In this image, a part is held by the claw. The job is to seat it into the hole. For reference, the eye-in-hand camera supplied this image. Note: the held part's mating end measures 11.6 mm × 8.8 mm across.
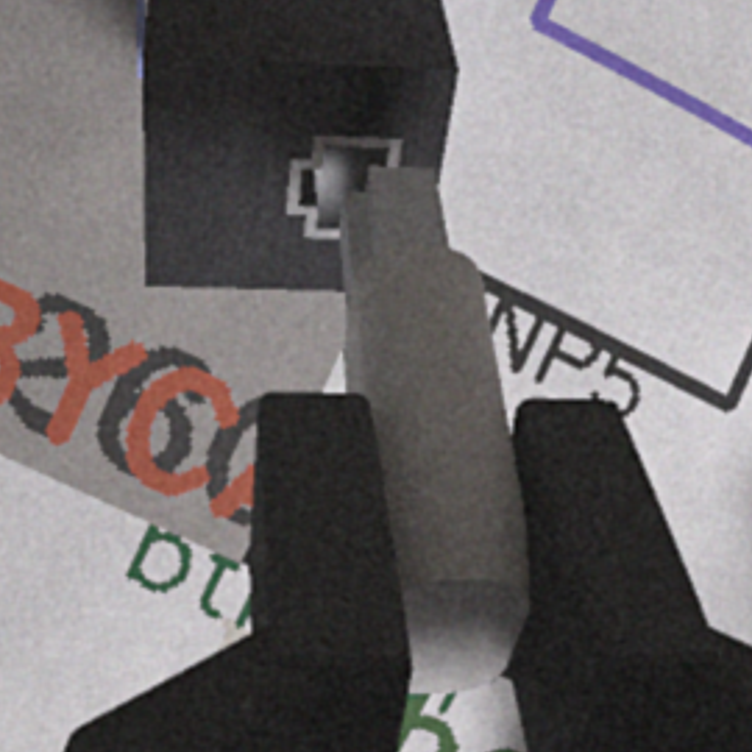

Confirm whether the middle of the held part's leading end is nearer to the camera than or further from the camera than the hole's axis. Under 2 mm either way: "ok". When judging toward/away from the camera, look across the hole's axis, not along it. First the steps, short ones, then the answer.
Tip at (395, 210), hole at (351, 189)
Gap along the axis ≈ 9.4 mm
Pushed straight in, it lands at (386, 152)
Its miss has a component of 32.6 px nearer to the camera
Scale that way ≈ 7.16 px/mm
Offset = 32.6 / 7.16 = 4.6 mm
So: nearer
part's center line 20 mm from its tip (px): (414, 354)
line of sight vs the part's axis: 41°
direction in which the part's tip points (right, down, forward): [0.02, -0.75, 0.67]
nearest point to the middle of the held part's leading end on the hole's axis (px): (358, 248)
